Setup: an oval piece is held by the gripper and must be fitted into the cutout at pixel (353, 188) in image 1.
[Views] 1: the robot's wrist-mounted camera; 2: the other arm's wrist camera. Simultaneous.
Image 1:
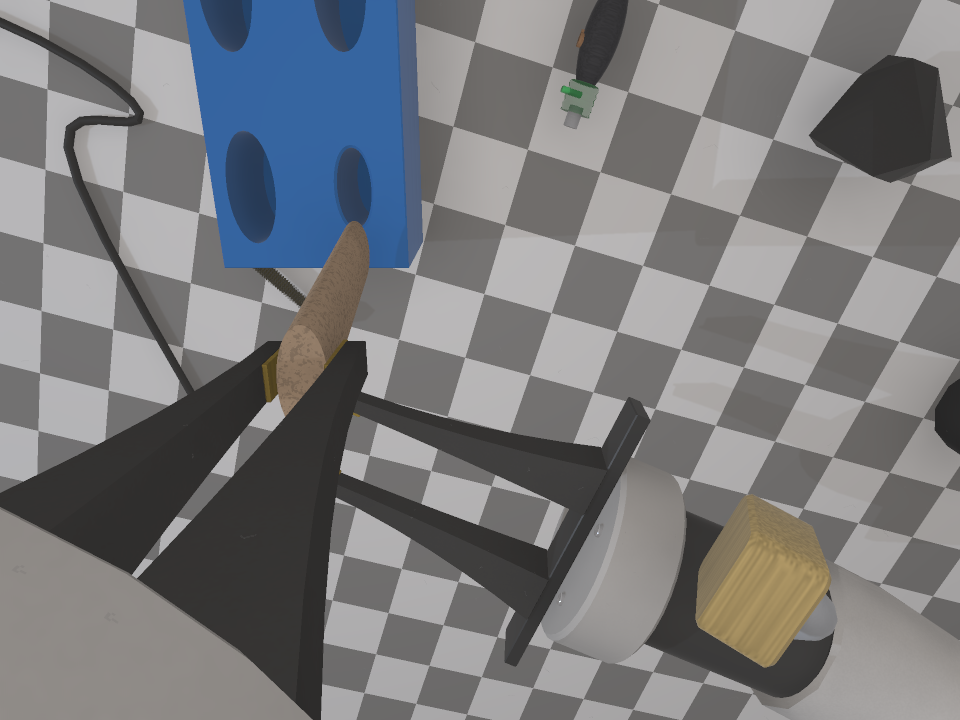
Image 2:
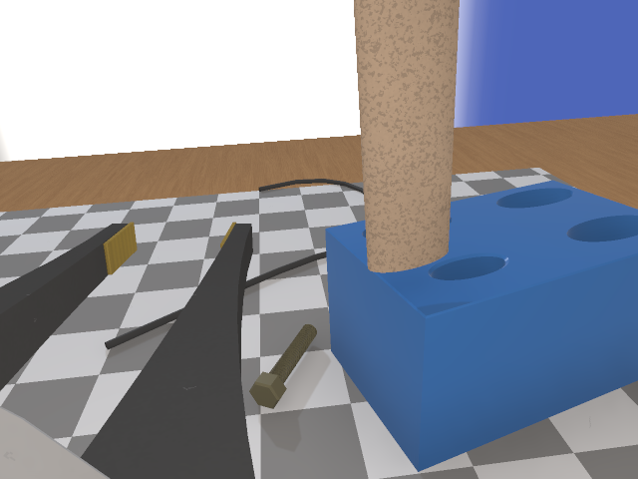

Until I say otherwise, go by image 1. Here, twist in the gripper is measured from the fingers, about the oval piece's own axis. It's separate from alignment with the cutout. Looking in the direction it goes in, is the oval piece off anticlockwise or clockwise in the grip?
clockwise

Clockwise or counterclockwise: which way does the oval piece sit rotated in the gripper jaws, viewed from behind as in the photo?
Clockwise

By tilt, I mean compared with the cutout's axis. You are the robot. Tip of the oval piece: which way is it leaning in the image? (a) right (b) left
b

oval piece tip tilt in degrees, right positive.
-4

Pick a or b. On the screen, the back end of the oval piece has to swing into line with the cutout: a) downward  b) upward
b

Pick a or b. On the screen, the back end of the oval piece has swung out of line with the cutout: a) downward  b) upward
a

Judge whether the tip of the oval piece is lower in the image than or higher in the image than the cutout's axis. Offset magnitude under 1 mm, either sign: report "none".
lower

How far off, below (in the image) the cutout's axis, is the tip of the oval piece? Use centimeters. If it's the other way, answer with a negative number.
2.52

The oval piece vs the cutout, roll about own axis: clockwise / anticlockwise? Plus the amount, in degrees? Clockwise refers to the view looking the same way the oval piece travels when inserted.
5° clockwise

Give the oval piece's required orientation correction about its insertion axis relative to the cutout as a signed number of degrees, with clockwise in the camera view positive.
-5°

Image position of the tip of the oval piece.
(354, 257)

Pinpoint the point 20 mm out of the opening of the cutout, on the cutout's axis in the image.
(342, 193)

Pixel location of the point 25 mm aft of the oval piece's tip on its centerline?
(346, 276)

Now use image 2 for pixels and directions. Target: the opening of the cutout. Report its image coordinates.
(469, 265)

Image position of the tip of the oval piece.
(408, 258)

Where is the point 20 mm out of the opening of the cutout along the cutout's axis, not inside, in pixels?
(473, 213)

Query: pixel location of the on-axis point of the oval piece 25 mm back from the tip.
(408, 189)

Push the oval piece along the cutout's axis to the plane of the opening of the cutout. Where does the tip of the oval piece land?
(407, 282)

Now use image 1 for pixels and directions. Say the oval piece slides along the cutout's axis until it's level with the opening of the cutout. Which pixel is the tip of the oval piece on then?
(358, 253)

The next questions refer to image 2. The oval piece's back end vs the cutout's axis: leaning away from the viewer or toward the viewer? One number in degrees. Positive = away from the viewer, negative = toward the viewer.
-6
